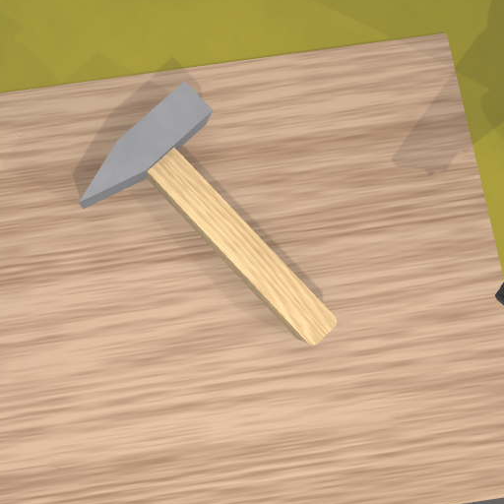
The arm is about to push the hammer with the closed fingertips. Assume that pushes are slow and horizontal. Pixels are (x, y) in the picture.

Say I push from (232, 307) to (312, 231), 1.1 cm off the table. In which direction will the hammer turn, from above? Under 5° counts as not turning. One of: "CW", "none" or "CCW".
CCW
